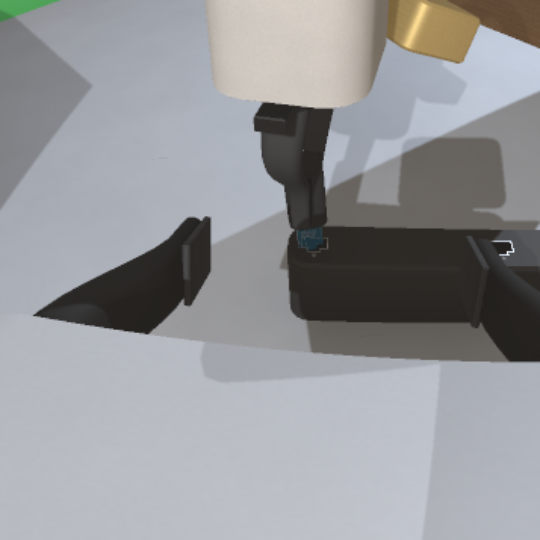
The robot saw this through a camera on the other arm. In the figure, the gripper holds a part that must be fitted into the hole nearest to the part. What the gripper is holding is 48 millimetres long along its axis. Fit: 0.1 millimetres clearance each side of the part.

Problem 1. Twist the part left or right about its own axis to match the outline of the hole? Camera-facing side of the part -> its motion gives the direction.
Left
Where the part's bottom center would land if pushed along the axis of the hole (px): (310, 242)
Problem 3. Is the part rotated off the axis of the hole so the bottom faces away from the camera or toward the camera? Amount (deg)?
Away, 1°
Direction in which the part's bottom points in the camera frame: [0.06, 0.76, 0.64]
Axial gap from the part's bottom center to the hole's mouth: 0.6 mm
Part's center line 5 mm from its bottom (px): (309, 234)
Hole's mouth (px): (314, 242)
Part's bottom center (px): (310, 241)
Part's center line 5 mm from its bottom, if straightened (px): (310, 234)
